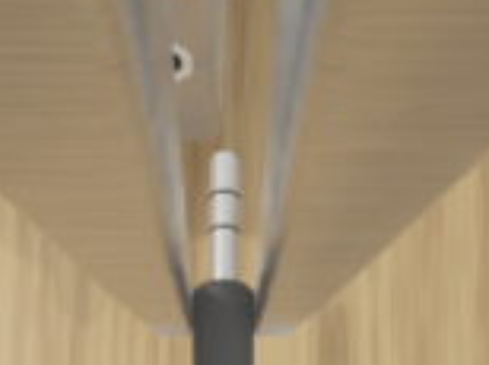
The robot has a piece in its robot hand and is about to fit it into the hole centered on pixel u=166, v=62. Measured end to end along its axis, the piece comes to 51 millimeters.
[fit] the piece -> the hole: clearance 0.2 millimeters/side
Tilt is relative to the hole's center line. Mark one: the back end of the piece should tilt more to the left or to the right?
left

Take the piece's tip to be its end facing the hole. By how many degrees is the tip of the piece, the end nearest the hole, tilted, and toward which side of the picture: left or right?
2° to the left

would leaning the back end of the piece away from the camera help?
yes

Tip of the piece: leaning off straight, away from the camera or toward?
Away

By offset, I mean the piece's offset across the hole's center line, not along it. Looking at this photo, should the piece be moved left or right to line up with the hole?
It should be moved left.

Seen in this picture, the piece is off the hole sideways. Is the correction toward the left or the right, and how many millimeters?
Toward the left, 13 mm

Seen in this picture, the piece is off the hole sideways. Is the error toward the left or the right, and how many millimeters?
Toward the right, 13 mm

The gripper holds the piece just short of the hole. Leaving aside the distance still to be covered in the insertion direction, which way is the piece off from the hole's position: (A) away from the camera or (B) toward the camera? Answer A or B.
B
